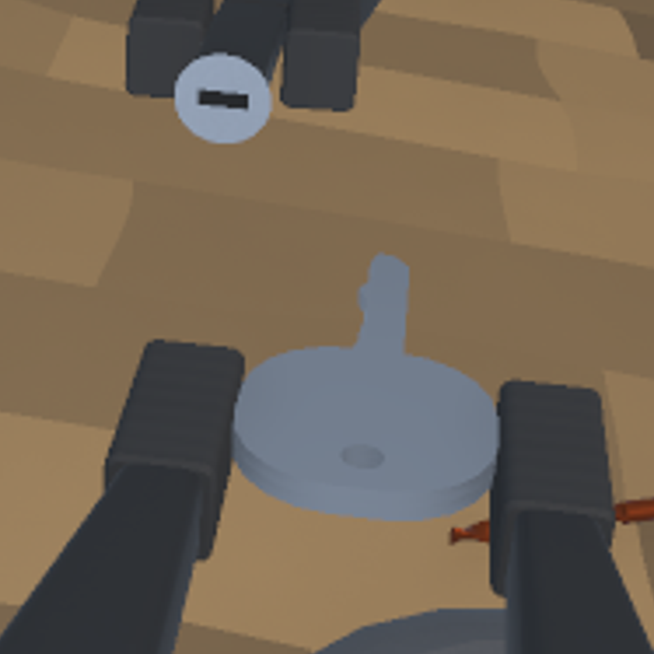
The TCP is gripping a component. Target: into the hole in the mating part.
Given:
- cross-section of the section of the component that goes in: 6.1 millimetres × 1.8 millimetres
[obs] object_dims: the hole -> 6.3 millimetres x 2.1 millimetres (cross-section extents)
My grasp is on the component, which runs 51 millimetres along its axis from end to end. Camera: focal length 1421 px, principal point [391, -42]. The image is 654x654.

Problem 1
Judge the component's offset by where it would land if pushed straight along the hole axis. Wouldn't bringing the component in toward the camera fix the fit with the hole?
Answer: Yes
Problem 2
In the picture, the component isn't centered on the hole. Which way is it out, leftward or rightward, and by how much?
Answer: Rightward, 24.0 mm
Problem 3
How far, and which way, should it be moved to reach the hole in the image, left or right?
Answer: 24.0 mm left
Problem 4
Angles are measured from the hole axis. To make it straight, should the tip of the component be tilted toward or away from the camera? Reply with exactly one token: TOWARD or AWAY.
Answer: TOWARD
